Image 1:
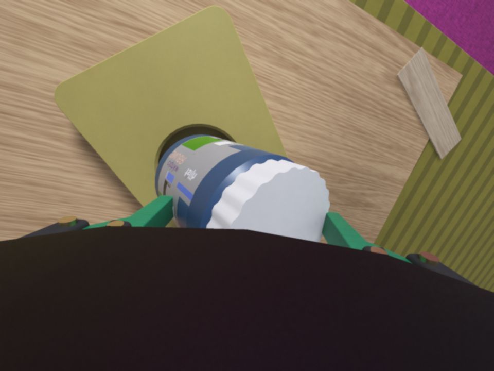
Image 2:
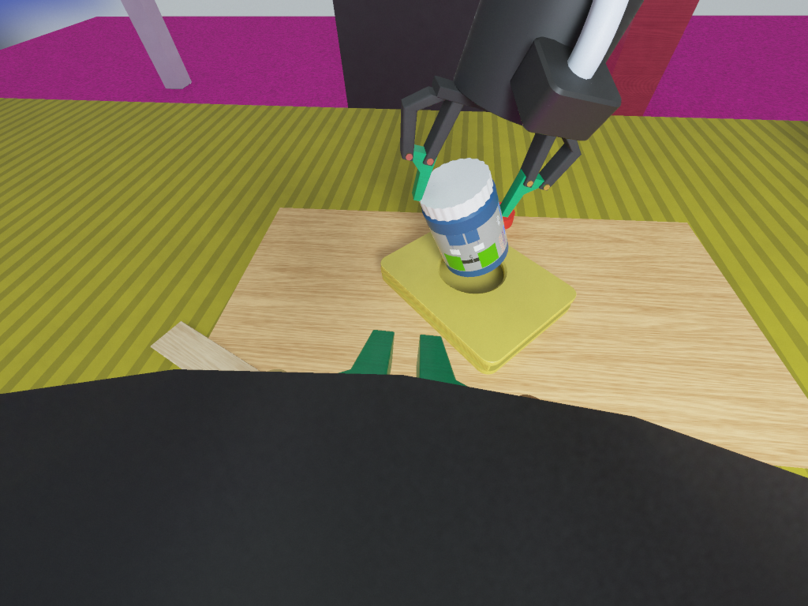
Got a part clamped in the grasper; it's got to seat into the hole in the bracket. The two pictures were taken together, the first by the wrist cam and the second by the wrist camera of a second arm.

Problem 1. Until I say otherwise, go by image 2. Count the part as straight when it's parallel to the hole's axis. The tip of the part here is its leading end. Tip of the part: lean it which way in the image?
Left

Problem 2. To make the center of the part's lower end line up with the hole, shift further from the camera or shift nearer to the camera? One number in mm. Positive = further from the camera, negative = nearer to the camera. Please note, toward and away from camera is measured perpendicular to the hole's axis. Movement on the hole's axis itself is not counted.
-2

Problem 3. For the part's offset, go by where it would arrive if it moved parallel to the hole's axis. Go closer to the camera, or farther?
Closer.

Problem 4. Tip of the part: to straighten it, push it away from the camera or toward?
Toward

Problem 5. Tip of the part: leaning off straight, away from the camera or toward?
Away
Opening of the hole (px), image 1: (201, 169)
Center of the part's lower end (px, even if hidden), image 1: (200, 178)
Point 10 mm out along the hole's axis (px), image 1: (202, 173)
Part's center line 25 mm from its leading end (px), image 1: (217, 190)
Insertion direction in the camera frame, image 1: [-0.25, -0.33, 0.91]
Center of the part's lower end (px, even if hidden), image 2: (475, 253)
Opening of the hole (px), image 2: (471, 267)
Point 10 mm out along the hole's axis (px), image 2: (473, 260)
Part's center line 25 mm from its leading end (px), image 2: (469, 234)
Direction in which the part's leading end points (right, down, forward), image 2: [0.38, 0.55, 0.74]
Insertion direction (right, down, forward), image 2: [0.03, 0.63, 0.78]
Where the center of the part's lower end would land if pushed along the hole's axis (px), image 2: (473, 266)
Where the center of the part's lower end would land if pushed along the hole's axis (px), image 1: (199, 171)

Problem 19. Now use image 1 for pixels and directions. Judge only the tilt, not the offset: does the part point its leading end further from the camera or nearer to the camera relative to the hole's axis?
Nearer

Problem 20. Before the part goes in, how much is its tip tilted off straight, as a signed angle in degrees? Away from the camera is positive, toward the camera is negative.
-4°
